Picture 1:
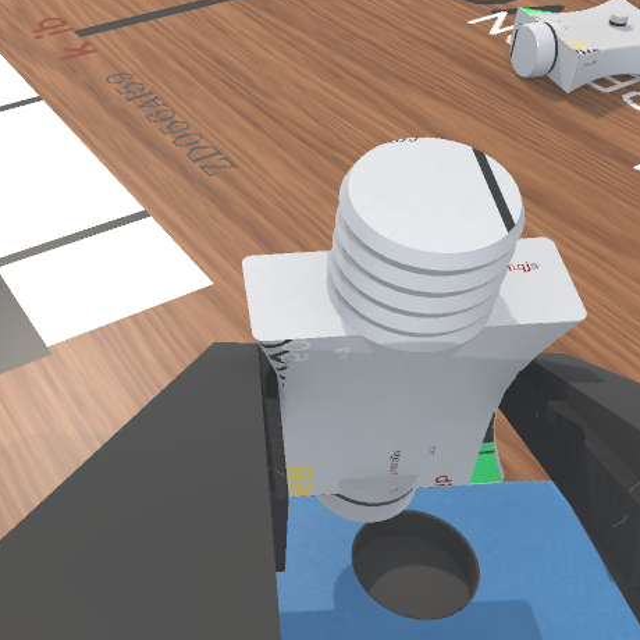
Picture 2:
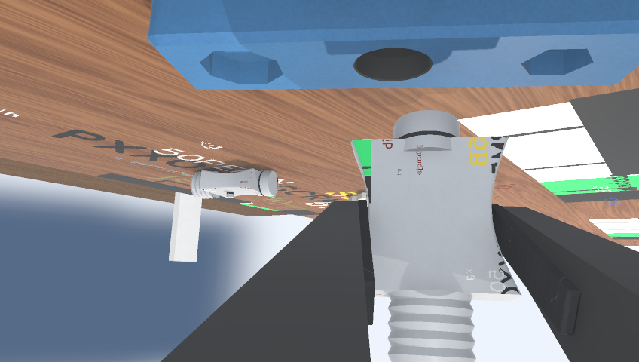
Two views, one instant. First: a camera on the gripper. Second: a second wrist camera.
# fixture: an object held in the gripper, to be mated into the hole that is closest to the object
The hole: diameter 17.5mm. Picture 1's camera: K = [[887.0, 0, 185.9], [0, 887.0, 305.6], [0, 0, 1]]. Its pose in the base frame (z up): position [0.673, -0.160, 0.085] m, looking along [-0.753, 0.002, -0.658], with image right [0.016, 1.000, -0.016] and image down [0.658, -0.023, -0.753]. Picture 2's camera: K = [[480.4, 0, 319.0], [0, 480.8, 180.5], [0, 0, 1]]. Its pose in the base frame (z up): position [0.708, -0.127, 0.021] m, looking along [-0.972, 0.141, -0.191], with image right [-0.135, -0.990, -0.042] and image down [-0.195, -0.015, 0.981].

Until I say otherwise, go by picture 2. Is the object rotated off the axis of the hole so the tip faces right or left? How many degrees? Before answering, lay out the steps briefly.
Tip at [426, 124]
50 mm back along its center line: [430, 346]
If it were straight, that would be at [426, 344]
The difference has a component of 3.4 px right
At about 4.87 px/mm, that's 3.4 / 4.87 = 0.7 mm
Its rear end leans asin(0.7 / 50) = 1° that way, so its tip points left
Answer: left, 1 degree

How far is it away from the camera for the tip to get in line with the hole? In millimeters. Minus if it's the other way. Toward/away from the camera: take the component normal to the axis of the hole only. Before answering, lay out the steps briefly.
Picture 2: tip at [426, 124], hole at [392, 65]
Picture 1: tip at [360, 474], hole at [414, 561]
Let g be the gap along the axis, d the offset away from picture 2's camera, and s the offset to the right in picture 2
s ≈ 7.9 mm
In picture 2 it looks 13.8 mm out along the axis: 0.91 g + 0.42 d - 0.02 s = 13.8
In picture 1 it looks 9.0 mm out along the axis: 0.57 g + 0.73 d - 0.37 s = 9.0
Solving: g = 12.2 mm, d = 6.8 mm
Answer: -6.8

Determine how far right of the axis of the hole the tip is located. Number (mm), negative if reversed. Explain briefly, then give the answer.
Tip at [426, 124], hole at [392, 65]
Gap along the axis ≈ 12.2 mm
Pushed straight in, it lands at [426, 76]
Its miss has a component of 33.7 px right
Scale that way ≈ 4.28 px/mm
Offset = 33.7 / 4.28 = 7.9 mm
Answer: +7.9

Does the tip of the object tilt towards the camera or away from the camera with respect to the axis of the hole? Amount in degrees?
away, 9 degrees
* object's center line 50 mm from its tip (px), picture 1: [427, 217]
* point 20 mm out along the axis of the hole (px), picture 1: [438, 474]
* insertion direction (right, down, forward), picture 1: [0.02, 0.75, 0.66]
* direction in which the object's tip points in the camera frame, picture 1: [0.02, 0.65, 0.76]
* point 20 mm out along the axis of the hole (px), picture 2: [391, 149]
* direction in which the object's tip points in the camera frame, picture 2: [0.05, -0.94, 0.33]
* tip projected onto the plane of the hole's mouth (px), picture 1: [351, 525]
